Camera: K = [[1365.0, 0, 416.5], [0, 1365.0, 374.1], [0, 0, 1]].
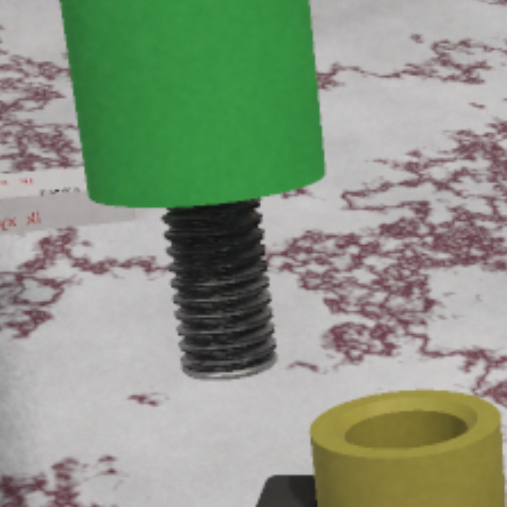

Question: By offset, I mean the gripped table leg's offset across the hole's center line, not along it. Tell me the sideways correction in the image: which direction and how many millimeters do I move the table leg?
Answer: Right, 16.0 mm

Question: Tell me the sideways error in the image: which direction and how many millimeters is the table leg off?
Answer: Left, 16.0 mm

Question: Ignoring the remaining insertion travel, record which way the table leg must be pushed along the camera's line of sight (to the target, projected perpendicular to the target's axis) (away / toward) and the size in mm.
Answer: Toward, 16.0 mm

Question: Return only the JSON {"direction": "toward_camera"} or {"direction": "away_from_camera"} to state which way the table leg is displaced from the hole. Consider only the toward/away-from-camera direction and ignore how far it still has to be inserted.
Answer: {"direction": "away_from_camera"}

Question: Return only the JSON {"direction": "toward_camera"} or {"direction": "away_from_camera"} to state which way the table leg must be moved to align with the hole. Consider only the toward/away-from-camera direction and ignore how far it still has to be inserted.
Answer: {"direction": "toward_camera"}
